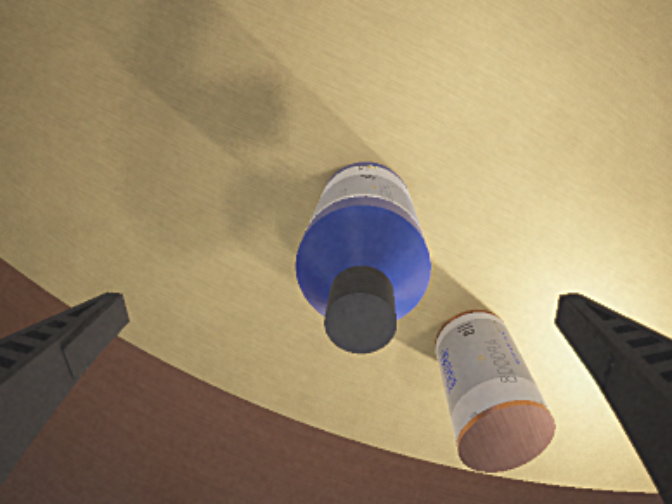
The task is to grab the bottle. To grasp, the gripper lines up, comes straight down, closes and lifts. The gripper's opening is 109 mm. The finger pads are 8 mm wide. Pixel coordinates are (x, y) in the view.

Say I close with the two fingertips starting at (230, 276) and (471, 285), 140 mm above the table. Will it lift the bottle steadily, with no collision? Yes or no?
Yes
